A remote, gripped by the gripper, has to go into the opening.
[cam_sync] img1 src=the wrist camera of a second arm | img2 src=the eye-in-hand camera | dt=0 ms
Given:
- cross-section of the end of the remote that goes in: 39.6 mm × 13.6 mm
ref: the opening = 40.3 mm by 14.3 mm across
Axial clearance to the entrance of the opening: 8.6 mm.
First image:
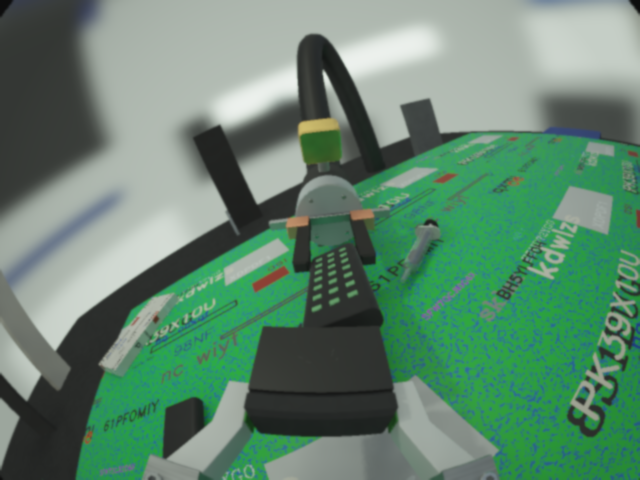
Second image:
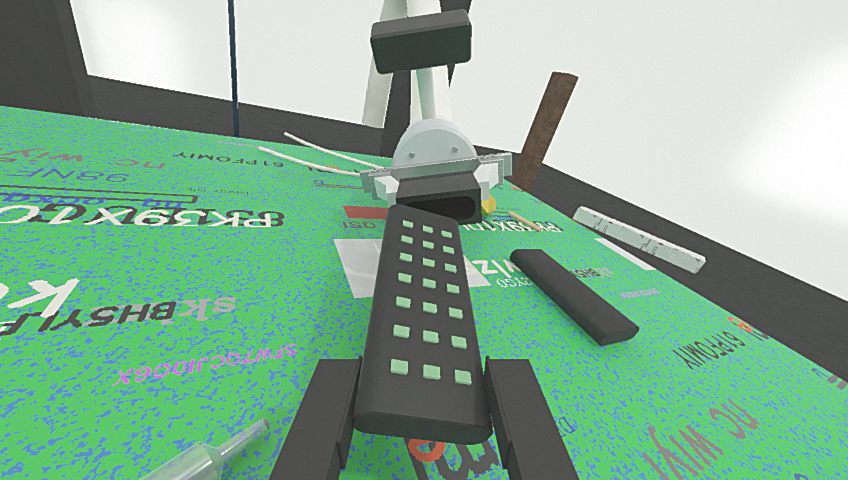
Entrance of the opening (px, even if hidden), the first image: (321,344)
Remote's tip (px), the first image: (342,331)
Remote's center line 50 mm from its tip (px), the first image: (336,284)
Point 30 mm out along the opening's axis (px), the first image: (321,300)
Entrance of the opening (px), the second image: (439,210)
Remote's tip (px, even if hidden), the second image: (422,221)
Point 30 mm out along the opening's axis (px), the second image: (442,234)
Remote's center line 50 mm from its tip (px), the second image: (423,289)
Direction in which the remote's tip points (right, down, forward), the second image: [-0.01, -0.61, 0.79]
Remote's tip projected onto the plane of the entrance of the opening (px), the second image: (422,214)
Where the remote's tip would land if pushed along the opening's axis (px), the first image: (343,345)
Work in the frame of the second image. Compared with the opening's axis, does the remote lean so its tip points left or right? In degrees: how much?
0°
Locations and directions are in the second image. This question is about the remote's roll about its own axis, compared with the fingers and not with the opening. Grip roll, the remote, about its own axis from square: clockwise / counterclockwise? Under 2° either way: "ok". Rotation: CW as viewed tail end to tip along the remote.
Clockwise
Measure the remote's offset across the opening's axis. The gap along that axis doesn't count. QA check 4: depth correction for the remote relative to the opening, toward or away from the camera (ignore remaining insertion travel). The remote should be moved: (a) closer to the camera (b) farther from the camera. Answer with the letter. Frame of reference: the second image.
a
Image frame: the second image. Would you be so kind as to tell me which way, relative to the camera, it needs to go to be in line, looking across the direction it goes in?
Toward the camera
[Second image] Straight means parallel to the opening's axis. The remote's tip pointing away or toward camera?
toward
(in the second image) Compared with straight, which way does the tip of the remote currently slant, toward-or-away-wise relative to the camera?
Toward the camera
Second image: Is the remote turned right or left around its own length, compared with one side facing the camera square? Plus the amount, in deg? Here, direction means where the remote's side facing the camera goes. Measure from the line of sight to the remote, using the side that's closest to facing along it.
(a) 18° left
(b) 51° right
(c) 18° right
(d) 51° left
c
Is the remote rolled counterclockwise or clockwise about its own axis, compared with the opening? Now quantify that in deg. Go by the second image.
Clockwise, 25°
